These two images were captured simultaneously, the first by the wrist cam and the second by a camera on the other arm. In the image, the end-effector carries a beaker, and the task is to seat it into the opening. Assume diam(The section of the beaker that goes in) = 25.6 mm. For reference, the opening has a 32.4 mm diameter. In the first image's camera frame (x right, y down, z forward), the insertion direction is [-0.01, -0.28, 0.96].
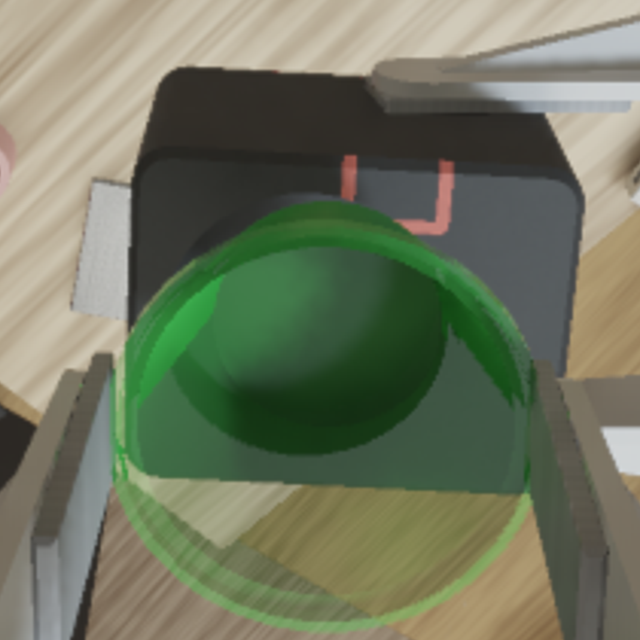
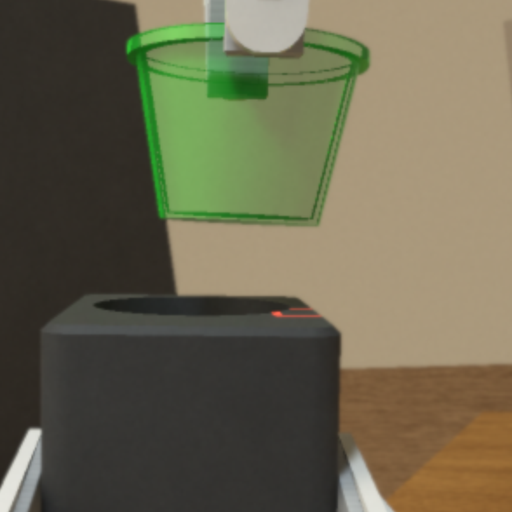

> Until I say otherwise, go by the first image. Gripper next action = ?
Tilt the beaker's tail end 2° away from the camera, pivoting on its leading end. Shift the beaker 2.4 mm left and 7.3 mm away from the camera. Then slide it straight in.
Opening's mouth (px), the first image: (305, 327)
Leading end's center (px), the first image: (327, 318)
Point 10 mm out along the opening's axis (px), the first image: (306, 367)
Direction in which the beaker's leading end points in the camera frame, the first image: [0.02, -0.24, 0.97]
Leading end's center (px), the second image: (239, 222)
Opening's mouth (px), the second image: (191, 305)
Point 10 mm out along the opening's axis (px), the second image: (192, 244)
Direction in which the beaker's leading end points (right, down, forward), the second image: [-0.05, 1.00, 0.04]
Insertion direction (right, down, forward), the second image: [-0.01, 1.00, 0.07]
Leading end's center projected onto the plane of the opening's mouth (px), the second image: (237, 306)
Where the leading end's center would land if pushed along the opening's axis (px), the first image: (324, 267)

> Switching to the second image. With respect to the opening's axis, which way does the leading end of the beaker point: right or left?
Left
